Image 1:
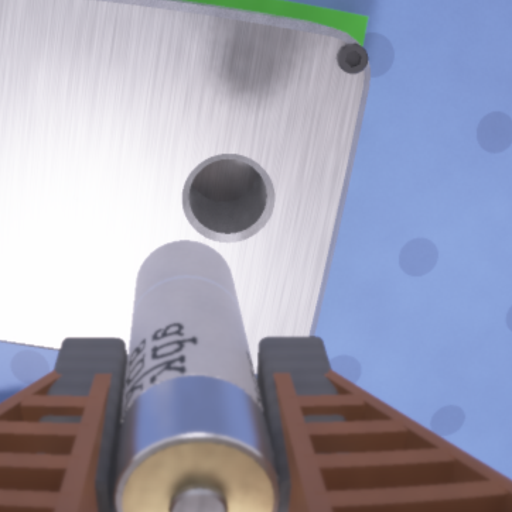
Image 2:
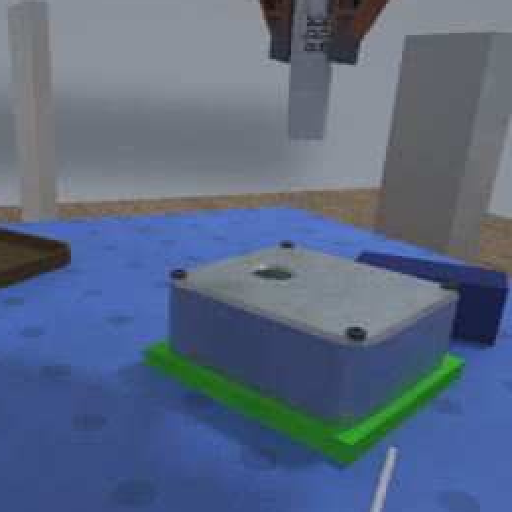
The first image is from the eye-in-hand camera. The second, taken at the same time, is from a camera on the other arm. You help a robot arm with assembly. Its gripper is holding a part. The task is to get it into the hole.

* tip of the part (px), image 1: [184, 285]
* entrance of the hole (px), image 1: [228, 199]
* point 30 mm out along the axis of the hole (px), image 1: [236, 246]
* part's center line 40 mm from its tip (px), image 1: [193, 439]
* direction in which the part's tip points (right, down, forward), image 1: [-0.05, -0.34, 0.94]
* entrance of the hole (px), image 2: [273, 271]
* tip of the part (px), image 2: [305, 138]
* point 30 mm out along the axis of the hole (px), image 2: [280, 197]
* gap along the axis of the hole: 53 mm
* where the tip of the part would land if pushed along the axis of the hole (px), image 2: [290, 277]
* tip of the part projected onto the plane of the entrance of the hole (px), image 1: [186, 187]
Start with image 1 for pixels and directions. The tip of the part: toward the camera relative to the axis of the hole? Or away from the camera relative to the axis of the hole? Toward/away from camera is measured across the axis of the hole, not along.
toward
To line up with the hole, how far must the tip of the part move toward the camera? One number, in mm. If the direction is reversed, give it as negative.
-3
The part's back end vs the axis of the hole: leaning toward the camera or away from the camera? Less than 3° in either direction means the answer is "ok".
ok
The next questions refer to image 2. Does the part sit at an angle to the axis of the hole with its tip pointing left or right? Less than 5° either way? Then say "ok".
ok
